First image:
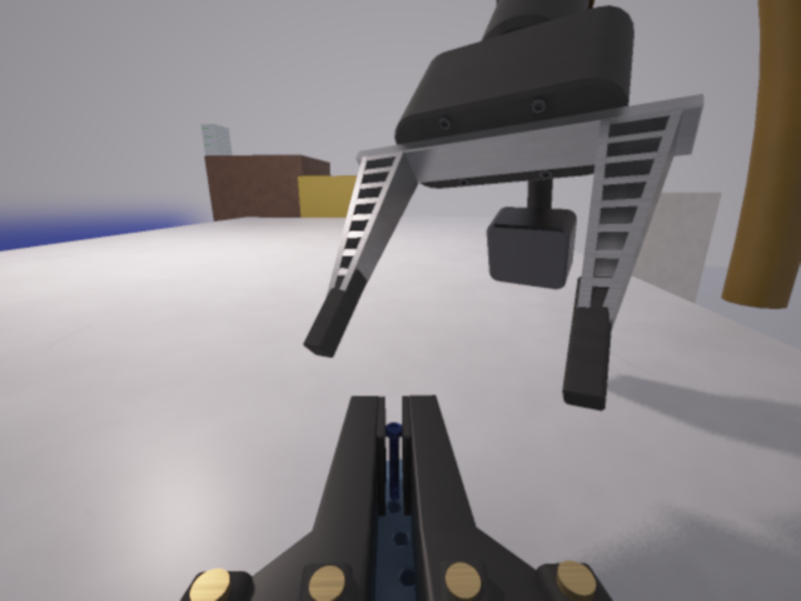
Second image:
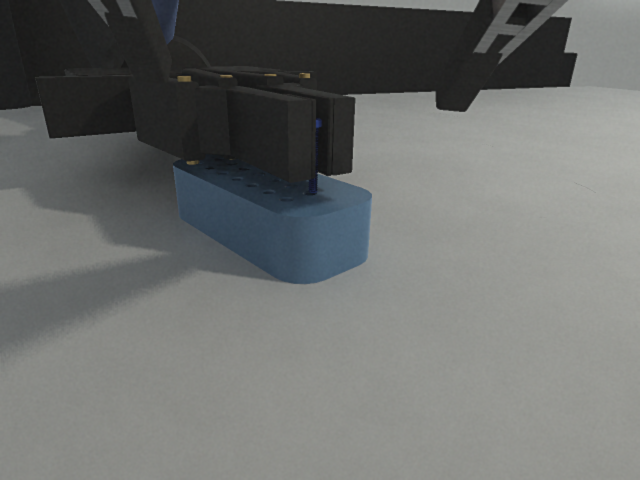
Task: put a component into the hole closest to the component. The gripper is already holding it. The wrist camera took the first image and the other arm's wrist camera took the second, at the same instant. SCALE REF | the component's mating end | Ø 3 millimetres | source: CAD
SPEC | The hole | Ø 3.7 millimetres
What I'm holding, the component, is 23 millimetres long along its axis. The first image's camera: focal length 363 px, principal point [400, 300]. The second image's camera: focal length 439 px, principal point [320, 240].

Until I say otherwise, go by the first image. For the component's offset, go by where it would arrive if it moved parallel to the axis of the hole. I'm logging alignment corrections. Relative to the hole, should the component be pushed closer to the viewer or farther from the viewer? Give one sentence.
It should be pushed closer to the viewer.
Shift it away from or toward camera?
Toward
